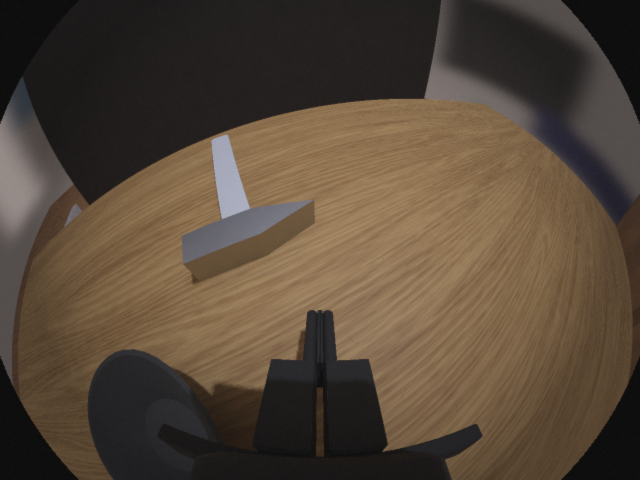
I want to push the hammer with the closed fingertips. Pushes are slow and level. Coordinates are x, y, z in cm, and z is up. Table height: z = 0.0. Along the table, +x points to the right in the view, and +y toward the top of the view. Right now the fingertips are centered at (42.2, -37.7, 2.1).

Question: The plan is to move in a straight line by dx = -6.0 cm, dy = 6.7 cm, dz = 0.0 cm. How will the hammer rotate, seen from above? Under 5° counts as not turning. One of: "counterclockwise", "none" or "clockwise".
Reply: none
